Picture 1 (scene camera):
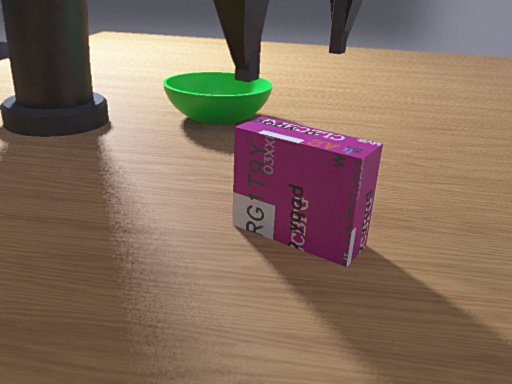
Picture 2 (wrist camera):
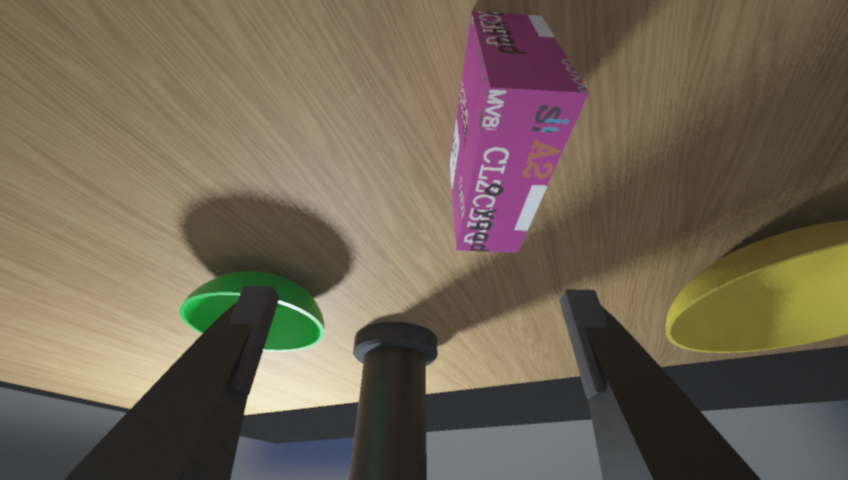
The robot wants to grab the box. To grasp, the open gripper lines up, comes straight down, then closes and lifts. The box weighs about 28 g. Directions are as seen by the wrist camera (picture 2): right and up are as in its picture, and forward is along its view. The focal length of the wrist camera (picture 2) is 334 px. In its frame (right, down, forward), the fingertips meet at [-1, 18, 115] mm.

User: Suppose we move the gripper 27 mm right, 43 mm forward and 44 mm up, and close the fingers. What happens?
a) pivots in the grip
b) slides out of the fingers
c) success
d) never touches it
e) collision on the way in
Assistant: c

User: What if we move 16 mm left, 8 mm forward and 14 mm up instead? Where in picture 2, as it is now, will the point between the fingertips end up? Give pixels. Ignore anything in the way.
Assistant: [376, 250]

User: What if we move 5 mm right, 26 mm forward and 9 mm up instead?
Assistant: [431, 261]

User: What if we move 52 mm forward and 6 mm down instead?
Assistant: [421, 289]

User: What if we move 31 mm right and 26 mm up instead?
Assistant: [510, 218]

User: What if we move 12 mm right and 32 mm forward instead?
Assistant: [447, 281]

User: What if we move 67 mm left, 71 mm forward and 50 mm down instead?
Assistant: [302, 362]

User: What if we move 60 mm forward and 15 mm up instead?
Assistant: [421, 245]

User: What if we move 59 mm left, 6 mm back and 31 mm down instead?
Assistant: [240, 390]
